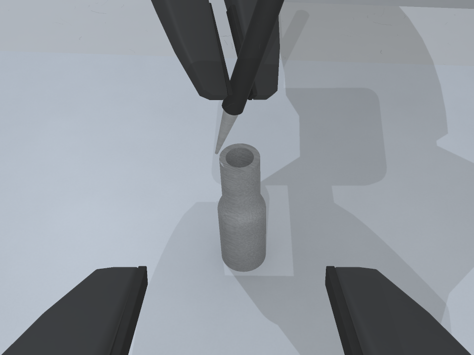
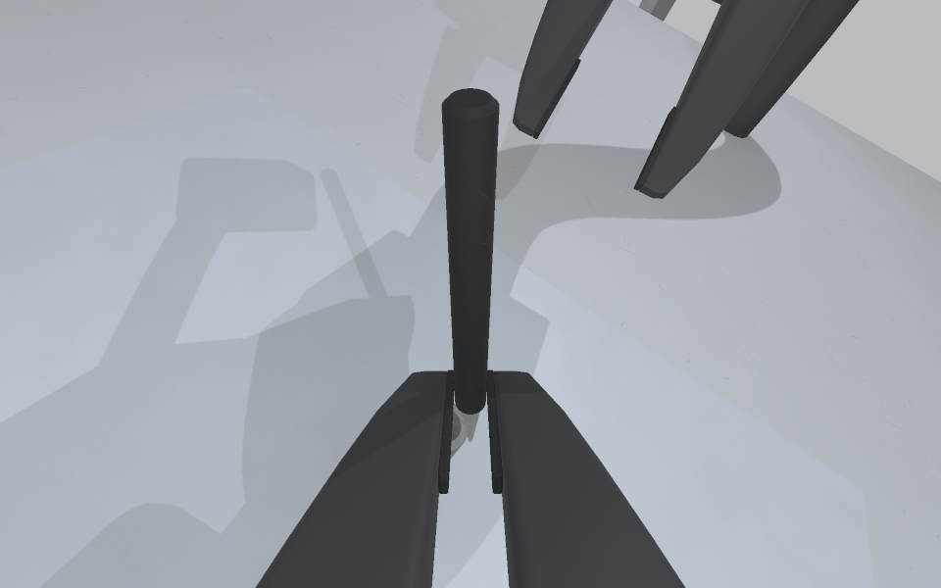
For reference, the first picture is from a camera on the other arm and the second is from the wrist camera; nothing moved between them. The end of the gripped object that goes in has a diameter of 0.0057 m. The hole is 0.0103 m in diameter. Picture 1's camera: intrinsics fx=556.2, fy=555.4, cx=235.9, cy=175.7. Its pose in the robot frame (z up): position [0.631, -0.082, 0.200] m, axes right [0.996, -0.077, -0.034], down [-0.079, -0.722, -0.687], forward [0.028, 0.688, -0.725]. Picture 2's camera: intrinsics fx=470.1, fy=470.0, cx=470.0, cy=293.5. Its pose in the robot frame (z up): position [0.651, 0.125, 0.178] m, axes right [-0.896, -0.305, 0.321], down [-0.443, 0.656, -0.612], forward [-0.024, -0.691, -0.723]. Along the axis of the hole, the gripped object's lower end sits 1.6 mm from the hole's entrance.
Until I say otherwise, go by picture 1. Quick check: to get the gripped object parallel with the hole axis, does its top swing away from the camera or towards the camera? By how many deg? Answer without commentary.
3.5 degrees towards
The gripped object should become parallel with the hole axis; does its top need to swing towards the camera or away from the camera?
towards
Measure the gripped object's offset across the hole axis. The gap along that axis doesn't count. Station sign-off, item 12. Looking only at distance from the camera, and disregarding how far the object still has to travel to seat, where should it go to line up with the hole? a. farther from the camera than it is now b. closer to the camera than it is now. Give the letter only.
b
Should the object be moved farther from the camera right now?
No
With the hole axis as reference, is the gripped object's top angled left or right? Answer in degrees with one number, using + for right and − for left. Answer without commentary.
18.7
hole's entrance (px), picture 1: (239, 157)
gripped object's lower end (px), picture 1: (216, 153)
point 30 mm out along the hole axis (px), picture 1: (236, 91)
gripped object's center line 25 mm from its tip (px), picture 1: (236, 97)
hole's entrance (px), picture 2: (443, 424)
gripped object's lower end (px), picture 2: (470, 440)
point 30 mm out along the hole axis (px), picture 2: (479, 371)
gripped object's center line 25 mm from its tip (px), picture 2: (470, 391)
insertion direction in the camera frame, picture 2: [-0.32, 0.61, 0.72]
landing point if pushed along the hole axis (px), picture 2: (468, 442)
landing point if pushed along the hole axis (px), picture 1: (216, 156)
